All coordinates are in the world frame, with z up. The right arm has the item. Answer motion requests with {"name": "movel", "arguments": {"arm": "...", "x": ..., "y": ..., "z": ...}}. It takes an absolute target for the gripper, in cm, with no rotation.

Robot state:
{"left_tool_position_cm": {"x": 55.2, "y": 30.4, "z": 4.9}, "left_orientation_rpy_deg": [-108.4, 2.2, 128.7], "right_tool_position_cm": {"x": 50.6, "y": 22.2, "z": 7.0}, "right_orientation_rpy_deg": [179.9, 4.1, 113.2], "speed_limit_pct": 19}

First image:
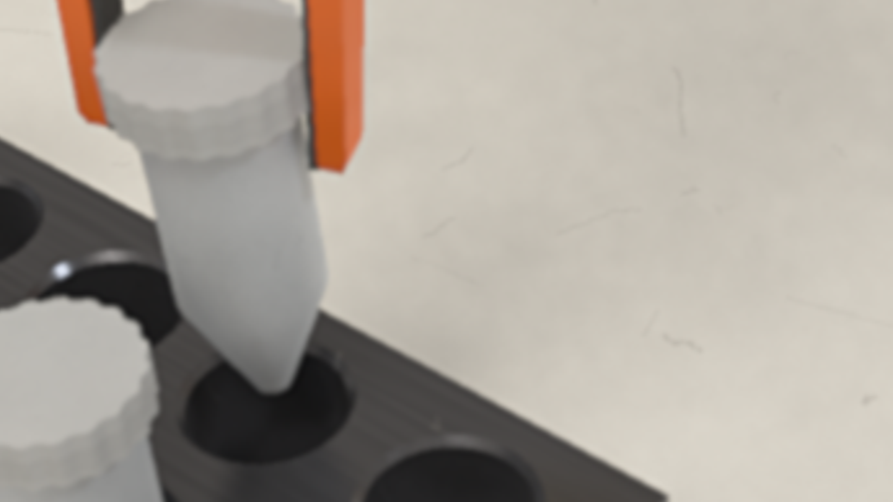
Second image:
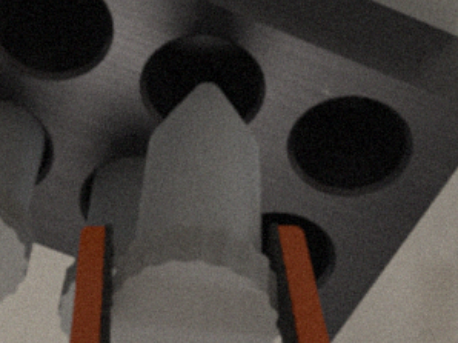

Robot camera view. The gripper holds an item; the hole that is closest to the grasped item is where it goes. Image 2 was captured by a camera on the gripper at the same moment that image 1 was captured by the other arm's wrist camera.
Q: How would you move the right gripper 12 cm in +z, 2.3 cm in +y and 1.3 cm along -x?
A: {"name": "movel", "arguments": {"arm": "right", "x": 49.3, "y": 24.5, "z": 19.0}}
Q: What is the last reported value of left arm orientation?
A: [-108.4, 2.2, 128.7]
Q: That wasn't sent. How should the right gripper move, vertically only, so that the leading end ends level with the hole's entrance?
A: {"name": "movel", "arguments": {"arm": "right", "x": 50.6, "y": 22.2, "z": 6.7}}
